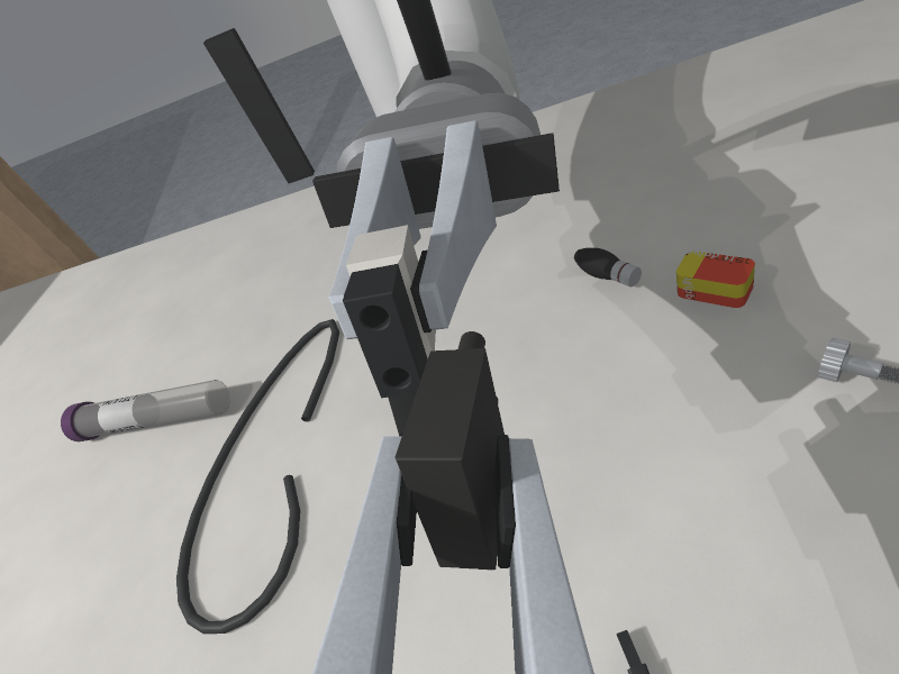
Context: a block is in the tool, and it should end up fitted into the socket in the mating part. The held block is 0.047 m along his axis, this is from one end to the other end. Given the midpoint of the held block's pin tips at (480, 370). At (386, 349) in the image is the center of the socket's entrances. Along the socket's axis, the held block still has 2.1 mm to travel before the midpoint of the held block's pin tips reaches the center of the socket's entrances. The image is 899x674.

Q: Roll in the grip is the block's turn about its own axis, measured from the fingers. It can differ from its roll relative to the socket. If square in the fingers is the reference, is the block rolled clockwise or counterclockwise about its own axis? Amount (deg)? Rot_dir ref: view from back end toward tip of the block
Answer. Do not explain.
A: 13 degrees counterclockwise
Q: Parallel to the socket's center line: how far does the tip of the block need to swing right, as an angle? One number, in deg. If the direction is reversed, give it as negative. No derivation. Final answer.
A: -9
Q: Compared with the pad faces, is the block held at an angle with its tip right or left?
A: right
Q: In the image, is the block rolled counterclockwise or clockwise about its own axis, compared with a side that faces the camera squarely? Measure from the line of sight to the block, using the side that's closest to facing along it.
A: counterclockwise
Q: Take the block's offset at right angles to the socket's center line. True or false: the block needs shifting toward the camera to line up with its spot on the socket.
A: True
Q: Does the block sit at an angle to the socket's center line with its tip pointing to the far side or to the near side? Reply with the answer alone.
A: near side
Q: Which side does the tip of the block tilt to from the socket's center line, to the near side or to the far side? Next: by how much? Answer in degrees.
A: 2 degrees to the near side
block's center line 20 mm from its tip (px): (469, 424)
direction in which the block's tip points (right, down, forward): [0.18, -0.61, 0.77]
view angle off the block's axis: 42 degrees
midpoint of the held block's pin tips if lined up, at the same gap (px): (385, 354)
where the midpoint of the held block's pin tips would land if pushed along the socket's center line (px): (480, 365)
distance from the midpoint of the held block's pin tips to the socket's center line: 26 mm
